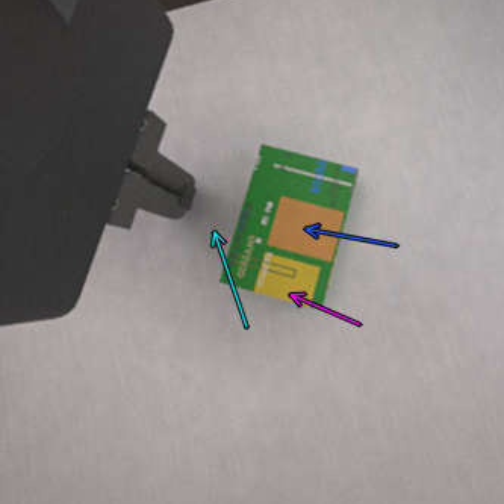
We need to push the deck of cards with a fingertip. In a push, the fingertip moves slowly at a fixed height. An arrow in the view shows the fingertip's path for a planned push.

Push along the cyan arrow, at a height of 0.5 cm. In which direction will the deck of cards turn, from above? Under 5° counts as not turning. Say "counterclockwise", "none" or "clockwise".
clockwise
